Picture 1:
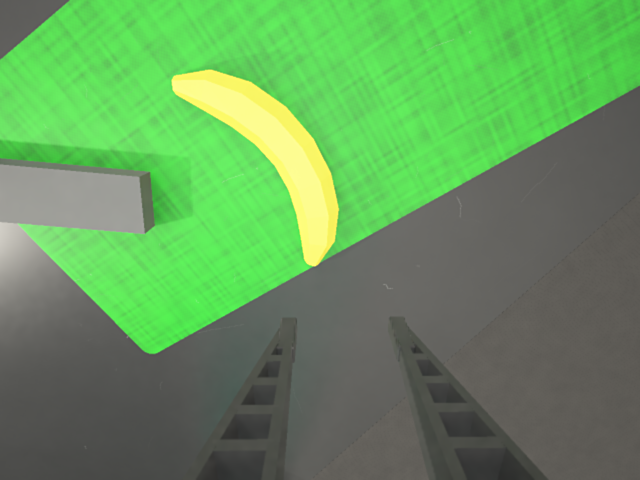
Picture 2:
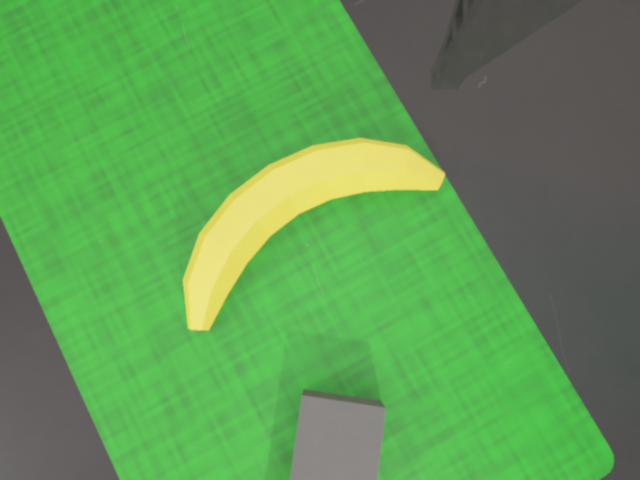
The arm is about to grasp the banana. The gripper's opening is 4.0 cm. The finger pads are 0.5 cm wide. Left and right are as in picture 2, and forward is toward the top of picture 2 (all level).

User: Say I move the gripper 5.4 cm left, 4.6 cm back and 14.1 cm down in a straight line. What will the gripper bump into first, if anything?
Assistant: The banana
